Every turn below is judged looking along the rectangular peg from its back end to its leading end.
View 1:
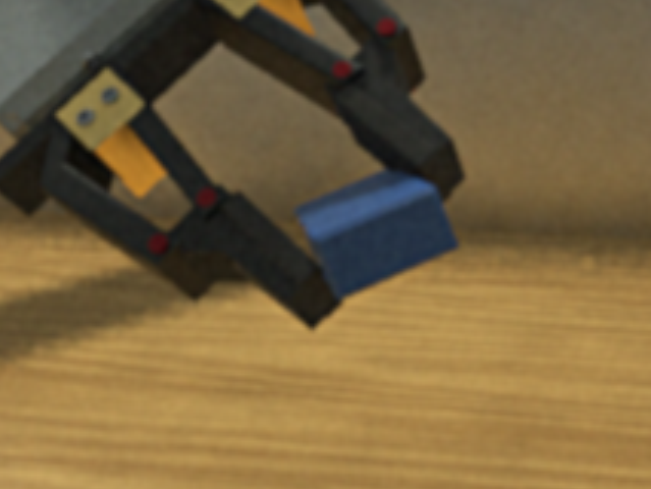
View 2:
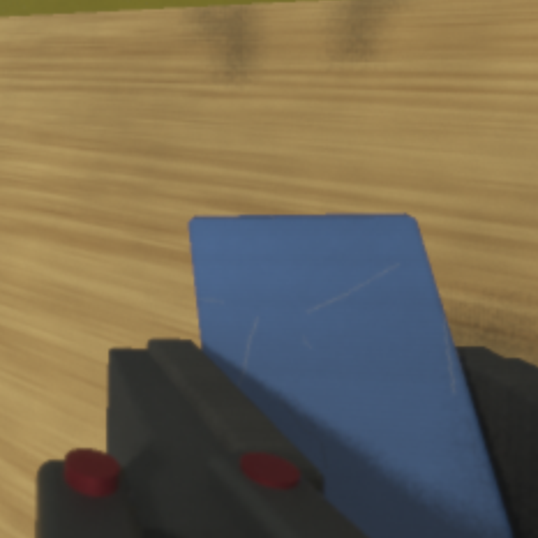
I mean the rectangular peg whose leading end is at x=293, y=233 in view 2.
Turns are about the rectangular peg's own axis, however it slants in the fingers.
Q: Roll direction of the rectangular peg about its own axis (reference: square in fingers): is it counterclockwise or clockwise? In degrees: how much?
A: counterclockwise, 20°

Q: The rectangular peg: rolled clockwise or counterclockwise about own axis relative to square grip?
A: counterclockwise

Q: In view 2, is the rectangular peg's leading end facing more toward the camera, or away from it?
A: away
